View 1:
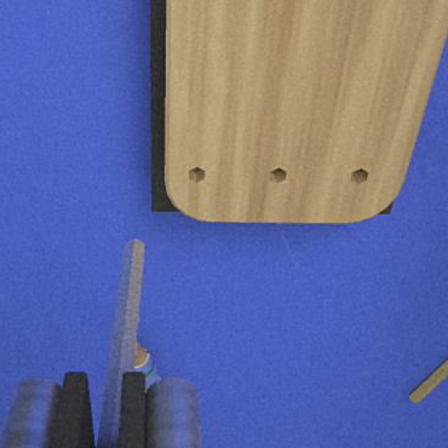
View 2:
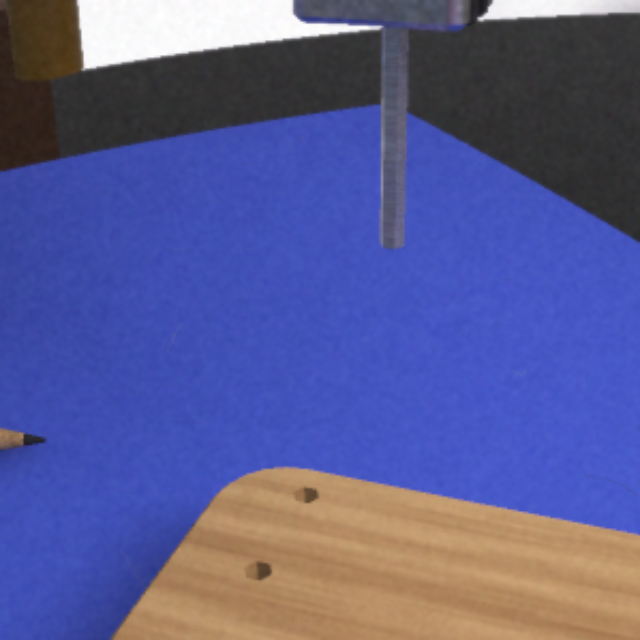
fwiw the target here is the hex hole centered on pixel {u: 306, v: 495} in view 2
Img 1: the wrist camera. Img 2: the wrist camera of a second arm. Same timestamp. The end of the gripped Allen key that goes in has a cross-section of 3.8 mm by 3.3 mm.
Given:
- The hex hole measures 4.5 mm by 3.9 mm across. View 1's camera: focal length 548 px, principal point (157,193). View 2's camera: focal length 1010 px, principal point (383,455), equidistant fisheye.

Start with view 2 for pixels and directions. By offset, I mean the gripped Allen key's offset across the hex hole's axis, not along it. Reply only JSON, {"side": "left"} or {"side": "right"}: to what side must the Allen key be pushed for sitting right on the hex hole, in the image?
{"side": "left"}
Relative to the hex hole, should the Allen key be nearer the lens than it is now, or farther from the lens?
Nearer
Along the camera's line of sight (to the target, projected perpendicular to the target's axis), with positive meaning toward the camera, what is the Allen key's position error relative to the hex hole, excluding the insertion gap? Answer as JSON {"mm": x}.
{"mm": -8.0}
